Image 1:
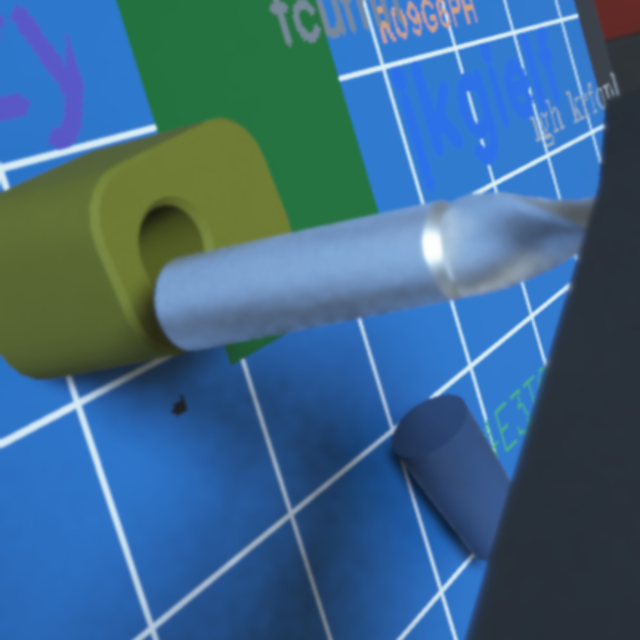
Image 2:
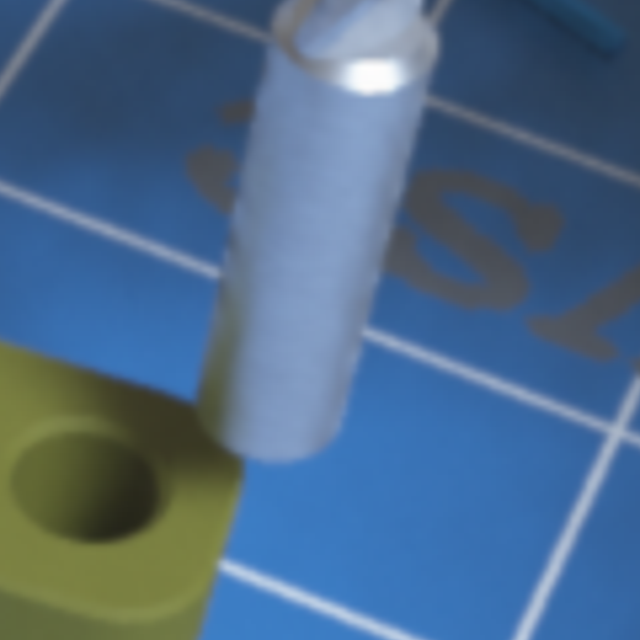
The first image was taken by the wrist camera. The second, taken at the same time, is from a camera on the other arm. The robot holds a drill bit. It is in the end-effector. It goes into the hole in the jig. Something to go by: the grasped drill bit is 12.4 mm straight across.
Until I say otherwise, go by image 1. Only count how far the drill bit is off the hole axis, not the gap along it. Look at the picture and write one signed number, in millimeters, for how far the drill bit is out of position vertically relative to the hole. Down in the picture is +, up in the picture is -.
+7.7 mm
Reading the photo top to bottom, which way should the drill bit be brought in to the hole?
Toward the top
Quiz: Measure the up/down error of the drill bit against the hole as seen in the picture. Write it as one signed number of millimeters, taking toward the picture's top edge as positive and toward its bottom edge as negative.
-7.7 mm
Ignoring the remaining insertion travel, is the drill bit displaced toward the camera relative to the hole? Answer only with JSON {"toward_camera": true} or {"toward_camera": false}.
{"toward_camera": true}
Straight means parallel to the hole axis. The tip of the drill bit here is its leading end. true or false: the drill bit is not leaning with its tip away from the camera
true
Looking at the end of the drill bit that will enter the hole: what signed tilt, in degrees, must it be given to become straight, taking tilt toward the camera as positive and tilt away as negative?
-2.4°
